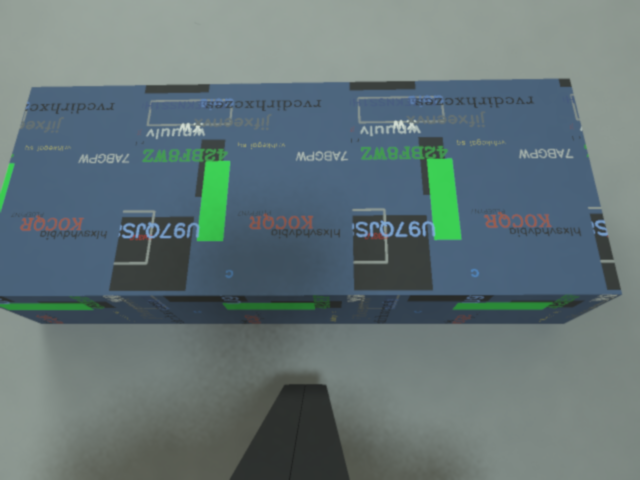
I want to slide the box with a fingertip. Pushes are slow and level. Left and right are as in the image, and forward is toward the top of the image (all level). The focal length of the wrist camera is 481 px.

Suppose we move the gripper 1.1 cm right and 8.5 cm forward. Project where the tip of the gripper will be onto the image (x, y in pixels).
[334, 169]

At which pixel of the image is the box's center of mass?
[297, 205]

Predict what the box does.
It slides, and turns counterclockwise by about 15° (seen from above).
